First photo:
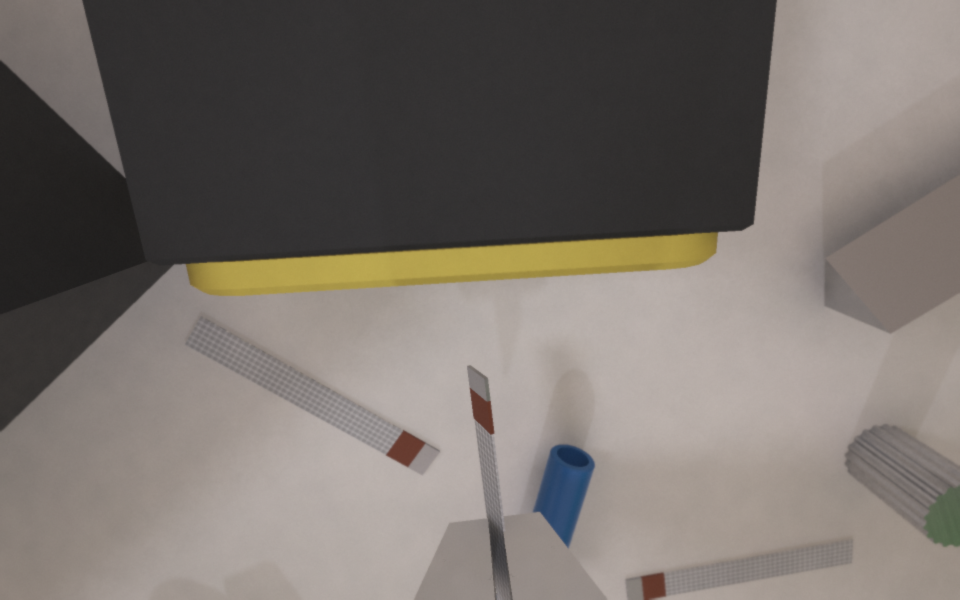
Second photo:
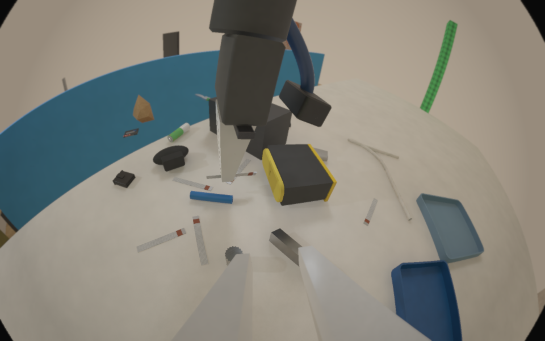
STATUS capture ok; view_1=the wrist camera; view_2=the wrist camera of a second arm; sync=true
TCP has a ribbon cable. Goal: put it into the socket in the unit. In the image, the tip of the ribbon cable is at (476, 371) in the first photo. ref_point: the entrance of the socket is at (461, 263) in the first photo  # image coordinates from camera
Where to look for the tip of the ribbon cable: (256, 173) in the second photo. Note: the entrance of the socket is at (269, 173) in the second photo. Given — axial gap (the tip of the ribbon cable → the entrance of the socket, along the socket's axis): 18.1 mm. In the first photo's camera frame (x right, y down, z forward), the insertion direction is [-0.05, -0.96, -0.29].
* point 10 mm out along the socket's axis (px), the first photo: (465, 320)
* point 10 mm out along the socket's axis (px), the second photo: (262, 174)
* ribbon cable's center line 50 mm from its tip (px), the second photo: (214, 176)
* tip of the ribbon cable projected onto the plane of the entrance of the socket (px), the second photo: (270, 172)
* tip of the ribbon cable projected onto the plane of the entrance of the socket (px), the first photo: (470, 266)
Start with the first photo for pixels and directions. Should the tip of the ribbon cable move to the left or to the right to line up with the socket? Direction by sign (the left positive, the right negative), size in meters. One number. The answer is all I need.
0.0014
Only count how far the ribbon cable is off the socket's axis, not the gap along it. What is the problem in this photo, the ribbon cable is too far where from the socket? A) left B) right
B
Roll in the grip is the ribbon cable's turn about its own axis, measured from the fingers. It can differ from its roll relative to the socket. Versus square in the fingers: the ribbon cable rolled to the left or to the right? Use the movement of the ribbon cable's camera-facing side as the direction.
right
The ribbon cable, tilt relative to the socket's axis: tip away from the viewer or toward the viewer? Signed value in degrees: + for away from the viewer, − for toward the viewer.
3
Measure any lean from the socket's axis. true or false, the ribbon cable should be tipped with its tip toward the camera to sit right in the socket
true
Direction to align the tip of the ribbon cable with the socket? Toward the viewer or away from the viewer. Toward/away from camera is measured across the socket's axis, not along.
away
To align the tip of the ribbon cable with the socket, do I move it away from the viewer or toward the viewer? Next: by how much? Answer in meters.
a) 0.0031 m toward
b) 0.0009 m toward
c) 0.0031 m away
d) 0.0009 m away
c
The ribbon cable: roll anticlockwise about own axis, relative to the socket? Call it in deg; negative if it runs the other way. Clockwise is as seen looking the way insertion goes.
-21
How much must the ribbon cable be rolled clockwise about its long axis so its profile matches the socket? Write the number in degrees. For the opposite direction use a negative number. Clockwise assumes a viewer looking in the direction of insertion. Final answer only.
-21
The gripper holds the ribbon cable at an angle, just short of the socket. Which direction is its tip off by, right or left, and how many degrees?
Left, 3 degrees
